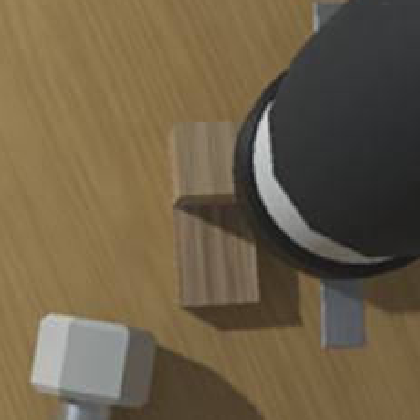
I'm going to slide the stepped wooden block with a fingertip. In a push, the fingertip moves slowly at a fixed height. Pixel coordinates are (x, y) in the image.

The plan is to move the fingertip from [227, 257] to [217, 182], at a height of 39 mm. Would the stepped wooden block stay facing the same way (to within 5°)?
Yes.
